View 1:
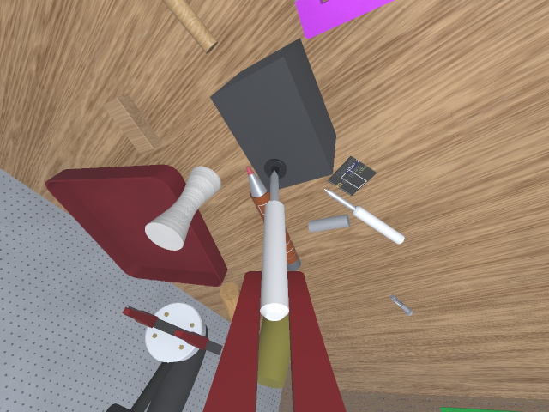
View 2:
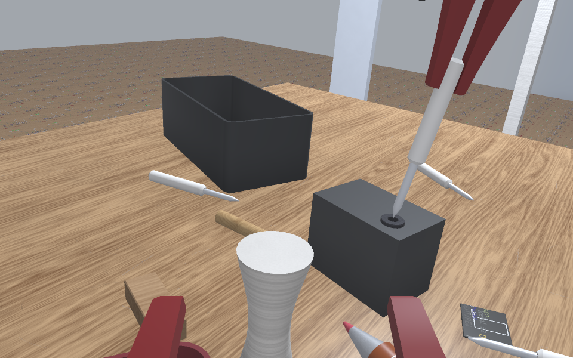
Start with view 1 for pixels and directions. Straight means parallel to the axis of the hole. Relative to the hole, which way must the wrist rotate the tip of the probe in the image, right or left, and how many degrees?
Right, 11 degrees
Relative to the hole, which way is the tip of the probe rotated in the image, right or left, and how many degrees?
Left, 11 degrees
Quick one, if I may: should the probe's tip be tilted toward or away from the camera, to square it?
Toward
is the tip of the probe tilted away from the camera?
yes
